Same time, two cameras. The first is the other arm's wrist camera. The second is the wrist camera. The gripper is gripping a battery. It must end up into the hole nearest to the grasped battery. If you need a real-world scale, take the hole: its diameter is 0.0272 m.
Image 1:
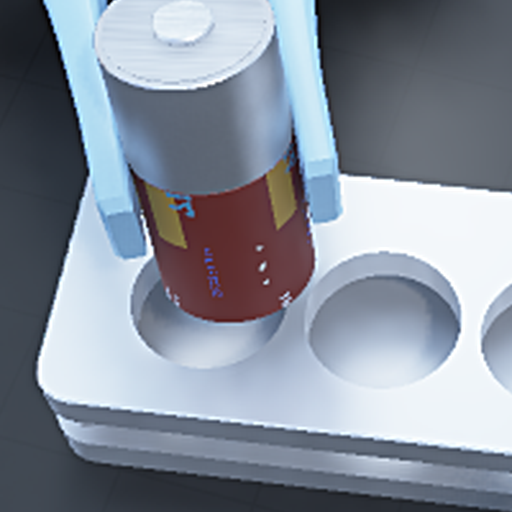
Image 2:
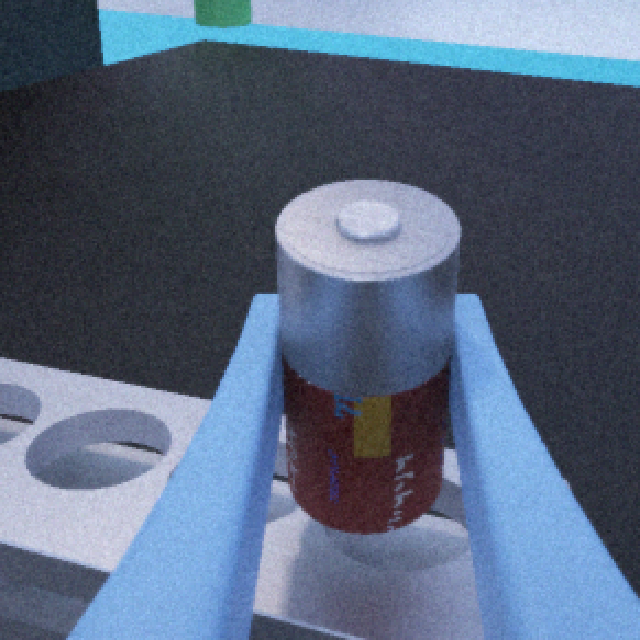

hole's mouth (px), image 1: [209, 298]
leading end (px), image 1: [238, 265]
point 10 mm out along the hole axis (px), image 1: [201, 268]
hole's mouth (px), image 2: [401, 516]
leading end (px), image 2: [365, 473]
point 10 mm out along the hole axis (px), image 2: [402, 467]
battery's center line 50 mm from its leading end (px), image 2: [367, 224]
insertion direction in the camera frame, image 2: [0.00, 0.93, 0.37]
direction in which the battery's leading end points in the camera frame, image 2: [-0.01, 0.84, 0.55]
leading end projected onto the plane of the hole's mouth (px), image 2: [365, 516]
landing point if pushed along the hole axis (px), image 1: [244, 292]
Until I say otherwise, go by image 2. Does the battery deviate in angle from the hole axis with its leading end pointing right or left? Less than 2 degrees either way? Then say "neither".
neither
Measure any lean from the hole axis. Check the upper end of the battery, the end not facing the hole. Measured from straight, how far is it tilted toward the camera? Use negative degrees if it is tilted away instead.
11.5°
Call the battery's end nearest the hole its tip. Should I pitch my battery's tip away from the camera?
No.
